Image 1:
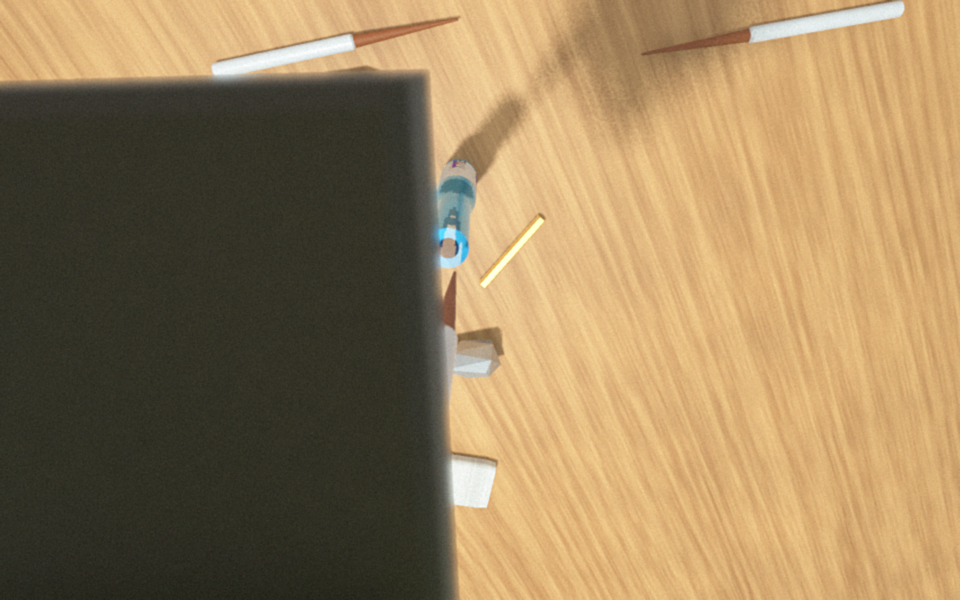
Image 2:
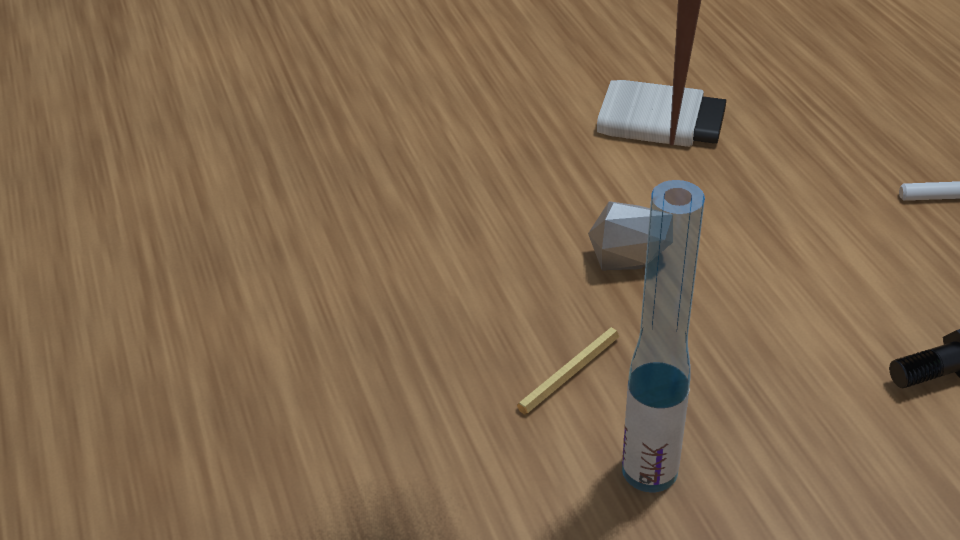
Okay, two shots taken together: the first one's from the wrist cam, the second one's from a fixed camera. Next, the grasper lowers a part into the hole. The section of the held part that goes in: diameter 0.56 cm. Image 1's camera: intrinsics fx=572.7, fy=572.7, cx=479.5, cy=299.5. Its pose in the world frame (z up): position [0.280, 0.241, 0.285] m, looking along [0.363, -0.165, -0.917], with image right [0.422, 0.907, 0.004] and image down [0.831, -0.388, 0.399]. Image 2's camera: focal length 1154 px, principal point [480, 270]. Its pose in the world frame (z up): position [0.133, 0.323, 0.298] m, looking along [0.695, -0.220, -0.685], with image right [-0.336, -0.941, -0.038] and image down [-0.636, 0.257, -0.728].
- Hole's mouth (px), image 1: [448, 248]
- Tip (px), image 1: [454, 272]
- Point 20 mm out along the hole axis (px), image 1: [444, 270]
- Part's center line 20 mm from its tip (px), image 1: [450, 295]
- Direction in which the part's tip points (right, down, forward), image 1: [0.01, -0.34, 0.94]
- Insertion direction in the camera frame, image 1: [0.00, -0.40, 0.92]
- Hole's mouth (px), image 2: [678, 196]
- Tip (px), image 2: [671, 143]
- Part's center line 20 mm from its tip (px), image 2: [679, 77]
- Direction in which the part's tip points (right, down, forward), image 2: [0.03, 0.68, 0.73]
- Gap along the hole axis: 14 mm
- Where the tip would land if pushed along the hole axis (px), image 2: [667, 188]
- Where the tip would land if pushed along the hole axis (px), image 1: [456, 257]
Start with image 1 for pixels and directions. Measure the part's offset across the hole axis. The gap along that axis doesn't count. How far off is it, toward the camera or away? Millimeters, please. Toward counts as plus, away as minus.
-3 mm
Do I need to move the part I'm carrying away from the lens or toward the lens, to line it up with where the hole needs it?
I need to move it toward the lens.
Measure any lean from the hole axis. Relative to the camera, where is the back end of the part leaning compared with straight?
Toward the camera
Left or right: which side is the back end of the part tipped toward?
Left
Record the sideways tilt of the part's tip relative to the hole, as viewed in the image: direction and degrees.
Right, 2°
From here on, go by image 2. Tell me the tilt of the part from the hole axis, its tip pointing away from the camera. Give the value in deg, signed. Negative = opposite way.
3
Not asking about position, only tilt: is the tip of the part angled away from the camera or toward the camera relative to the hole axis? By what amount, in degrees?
Away, 3 degrees
